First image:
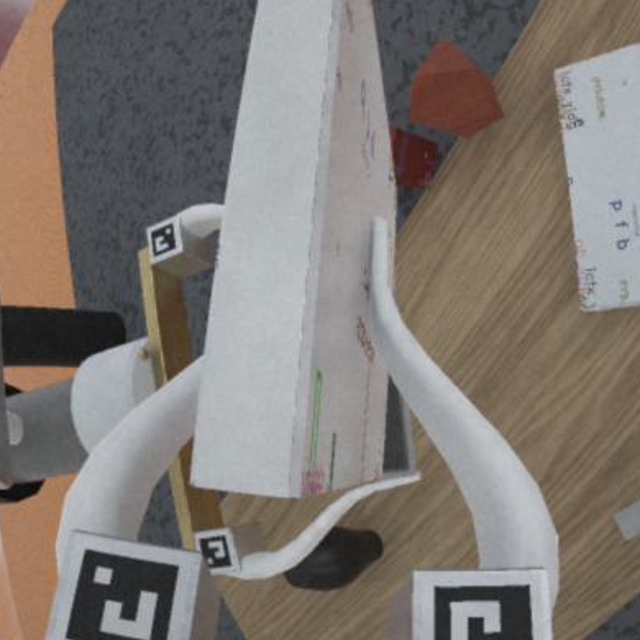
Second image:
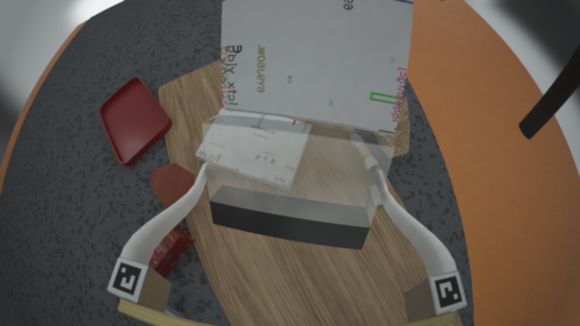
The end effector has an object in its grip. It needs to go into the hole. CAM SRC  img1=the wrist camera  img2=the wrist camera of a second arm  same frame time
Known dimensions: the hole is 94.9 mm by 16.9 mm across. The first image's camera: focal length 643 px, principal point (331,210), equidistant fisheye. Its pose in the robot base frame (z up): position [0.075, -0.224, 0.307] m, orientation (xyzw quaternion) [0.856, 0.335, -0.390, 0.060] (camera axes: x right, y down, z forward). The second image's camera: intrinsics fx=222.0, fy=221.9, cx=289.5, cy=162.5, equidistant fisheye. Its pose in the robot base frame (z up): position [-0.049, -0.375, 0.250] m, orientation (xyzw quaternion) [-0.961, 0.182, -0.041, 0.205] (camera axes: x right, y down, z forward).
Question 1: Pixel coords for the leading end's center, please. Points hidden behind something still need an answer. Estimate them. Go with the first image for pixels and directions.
(371,329)
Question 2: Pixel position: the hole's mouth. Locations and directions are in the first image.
(367,323)
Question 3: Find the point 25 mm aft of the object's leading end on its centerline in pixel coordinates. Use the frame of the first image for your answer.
(363,310)
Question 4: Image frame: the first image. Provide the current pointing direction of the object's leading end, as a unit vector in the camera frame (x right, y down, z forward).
[0.14, 0.39, 0.91]
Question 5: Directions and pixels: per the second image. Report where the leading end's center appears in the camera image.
(304,117)
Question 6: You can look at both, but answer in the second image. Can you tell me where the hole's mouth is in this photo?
(296,127)
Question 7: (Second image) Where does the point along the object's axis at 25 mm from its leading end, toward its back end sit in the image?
(307,67)
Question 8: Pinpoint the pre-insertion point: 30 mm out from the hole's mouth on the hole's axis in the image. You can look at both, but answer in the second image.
(301,68)
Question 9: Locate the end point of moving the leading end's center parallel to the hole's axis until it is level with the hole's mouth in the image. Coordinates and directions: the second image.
(303,127)
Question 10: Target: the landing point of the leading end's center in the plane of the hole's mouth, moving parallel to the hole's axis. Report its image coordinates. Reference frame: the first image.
(372,333)
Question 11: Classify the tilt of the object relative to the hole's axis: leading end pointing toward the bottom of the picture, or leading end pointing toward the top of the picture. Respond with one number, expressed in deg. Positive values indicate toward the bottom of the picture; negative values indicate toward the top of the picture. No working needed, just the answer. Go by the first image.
+1
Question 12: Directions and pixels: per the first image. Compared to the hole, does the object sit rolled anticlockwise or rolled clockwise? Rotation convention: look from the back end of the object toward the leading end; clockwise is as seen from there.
clockwise
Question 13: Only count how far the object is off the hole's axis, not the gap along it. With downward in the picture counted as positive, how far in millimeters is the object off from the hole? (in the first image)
+3.1 mm
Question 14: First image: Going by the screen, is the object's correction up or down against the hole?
The correction is up on the screen.
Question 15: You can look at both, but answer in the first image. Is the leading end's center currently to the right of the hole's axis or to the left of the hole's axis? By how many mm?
right, 1.4 mm
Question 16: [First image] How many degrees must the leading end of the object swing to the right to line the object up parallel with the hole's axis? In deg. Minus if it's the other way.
-3
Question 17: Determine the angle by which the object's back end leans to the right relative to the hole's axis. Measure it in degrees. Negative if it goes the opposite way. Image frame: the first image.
-3
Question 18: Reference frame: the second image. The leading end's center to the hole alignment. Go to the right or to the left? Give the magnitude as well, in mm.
left, 3.3 mm
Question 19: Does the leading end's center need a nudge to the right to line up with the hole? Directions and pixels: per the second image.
no
